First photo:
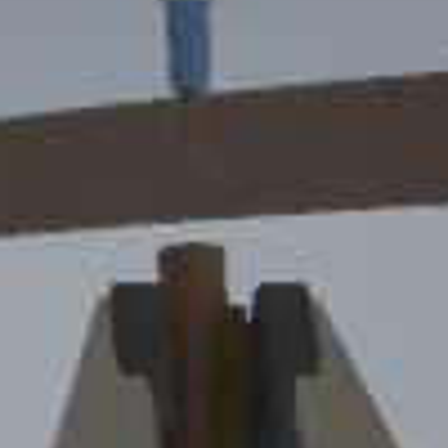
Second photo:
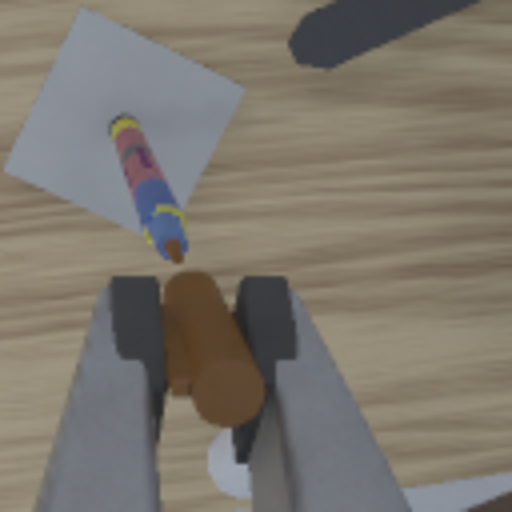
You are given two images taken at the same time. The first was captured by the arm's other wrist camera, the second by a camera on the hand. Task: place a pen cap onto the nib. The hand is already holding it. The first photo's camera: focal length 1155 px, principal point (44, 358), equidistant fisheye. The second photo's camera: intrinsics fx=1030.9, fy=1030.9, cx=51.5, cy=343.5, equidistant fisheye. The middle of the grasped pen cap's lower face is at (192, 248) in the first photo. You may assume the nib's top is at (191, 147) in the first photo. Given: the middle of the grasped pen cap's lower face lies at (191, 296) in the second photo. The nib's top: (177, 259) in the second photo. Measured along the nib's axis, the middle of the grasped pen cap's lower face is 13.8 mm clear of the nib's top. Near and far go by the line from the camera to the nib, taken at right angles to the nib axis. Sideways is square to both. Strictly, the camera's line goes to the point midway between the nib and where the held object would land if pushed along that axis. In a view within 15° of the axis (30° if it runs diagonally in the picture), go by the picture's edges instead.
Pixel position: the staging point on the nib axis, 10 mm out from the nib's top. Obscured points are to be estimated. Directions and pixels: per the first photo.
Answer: (193, 221)
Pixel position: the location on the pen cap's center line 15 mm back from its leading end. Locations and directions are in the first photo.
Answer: (193, 366)
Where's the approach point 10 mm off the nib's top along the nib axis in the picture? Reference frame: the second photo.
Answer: (185, 277)
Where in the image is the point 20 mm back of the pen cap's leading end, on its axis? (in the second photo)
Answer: (209, 344)
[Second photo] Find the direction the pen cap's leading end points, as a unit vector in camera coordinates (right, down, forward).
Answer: [0.00, -0.36, 0.93]
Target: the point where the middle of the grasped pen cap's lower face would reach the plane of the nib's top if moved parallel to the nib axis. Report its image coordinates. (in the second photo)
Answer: (180, 269)
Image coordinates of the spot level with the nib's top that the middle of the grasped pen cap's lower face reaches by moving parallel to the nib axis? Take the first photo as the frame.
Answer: (189, 143)
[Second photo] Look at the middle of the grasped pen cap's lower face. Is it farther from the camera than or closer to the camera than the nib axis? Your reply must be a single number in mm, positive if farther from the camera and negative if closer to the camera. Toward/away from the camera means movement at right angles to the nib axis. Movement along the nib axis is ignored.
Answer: 1.7
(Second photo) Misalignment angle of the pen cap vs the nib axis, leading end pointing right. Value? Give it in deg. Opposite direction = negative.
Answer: 0
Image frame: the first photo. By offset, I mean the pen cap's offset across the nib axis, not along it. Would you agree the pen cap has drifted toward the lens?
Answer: Yes
